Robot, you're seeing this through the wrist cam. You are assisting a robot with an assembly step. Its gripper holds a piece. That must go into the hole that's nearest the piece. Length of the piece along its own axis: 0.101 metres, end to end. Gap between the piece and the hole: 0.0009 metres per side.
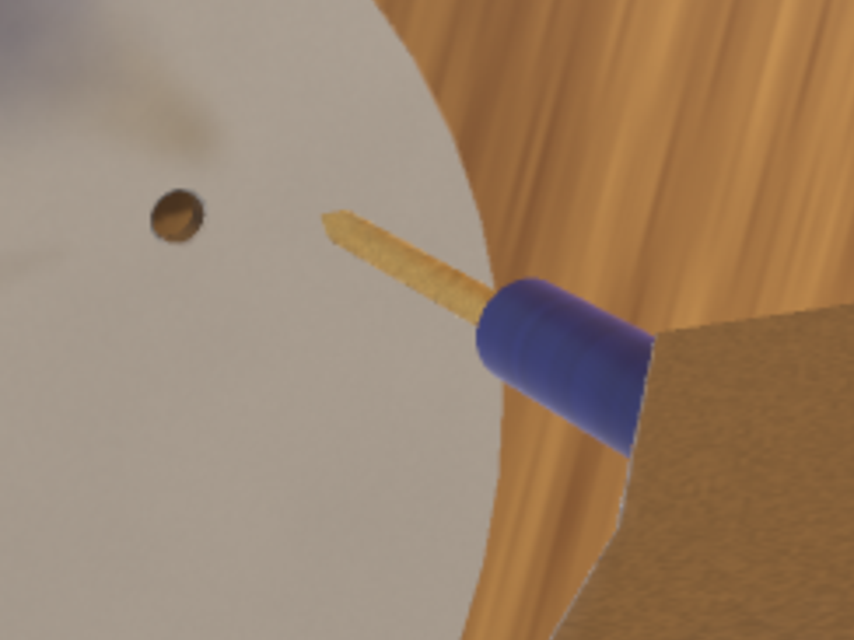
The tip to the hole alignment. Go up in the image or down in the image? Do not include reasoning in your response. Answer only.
down

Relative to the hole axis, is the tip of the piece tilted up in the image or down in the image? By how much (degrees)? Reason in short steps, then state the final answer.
Tip at (322, 216)
50 mm back along its center line: (589, 367)
If it were straight, that would be at (611, 389)
The difference has a component of 27.1 px up in the image
At about 13.44 px/mm, that's 27.1 / 13.44 = 2.0 mm
Its rear end leans asin(2.0 / 50) = 2° that way, so its tip points down in the image
Final answer: down, 2°

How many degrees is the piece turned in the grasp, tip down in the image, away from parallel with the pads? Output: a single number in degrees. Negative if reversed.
5

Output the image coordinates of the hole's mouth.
(179, 218)

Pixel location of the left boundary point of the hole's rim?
(153, 222)

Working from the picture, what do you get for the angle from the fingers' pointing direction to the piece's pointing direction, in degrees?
36°

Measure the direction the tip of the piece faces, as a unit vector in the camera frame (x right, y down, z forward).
[-0.53, -0.16, 0.83]

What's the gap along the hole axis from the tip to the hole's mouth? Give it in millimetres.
12.6 mm

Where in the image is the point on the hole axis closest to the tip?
(232, 254)
